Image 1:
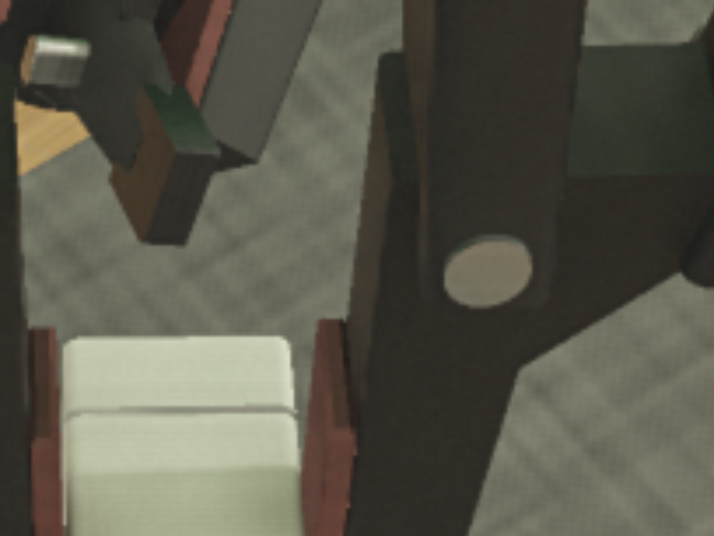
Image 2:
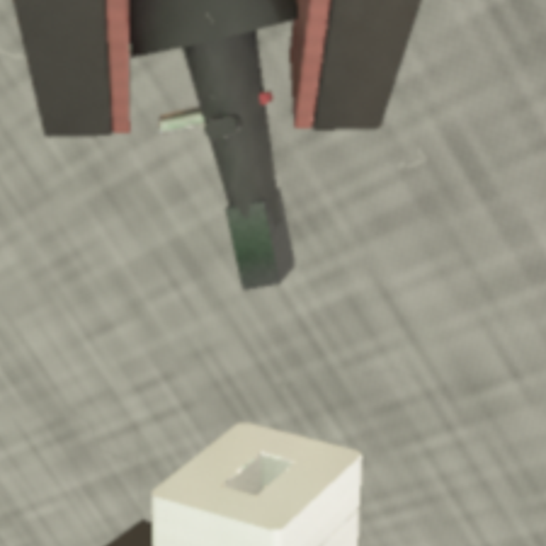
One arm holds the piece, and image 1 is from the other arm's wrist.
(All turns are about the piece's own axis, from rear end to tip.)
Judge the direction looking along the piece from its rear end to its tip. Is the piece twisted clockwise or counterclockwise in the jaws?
Clockwise
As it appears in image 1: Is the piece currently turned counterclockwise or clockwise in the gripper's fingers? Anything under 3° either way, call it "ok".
Counterclockwise
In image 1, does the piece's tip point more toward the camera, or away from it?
Toward
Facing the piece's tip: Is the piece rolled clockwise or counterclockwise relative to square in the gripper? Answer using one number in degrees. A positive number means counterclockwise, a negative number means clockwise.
+16
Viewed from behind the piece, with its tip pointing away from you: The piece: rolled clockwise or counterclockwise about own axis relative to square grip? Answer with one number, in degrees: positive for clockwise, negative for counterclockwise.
+16
